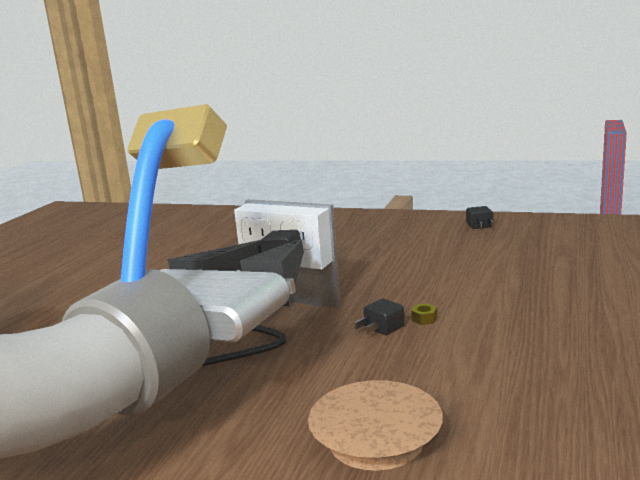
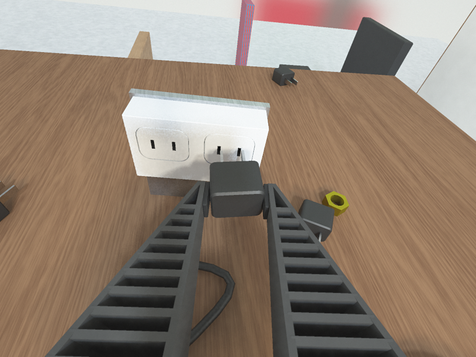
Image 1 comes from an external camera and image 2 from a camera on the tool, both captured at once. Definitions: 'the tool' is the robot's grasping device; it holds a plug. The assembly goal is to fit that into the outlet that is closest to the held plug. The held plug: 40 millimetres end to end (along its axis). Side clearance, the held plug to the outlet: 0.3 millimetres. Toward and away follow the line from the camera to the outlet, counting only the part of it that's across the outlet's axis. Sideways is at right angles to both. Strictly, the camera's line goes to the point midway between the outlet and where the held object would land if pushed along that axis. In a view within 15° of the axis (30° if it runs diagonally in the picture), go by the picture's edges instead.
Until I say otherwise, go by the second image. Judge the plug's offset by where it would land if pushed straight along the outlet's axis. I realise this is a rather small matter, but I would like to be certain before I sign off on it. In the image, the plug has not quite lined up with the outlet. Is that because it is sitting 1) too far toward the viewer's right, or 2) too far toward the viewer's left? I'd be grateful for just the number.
1
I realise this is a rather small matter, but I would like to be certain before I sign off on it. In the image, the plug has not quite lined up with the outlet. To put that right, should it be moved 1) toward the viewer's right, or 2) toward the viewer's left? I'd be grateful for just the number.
2
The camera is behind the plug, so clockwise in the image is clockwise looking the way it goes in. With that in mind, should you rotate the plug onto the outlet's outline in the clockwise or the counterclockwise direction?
Rotate it in the clockwise direction.
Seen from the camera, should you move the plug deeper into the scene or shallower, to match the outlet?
Deeper
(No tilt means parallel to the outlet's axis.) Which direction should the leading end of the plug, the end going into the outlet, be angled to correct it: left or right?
right
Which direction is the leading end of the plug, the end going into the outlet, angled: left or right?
left
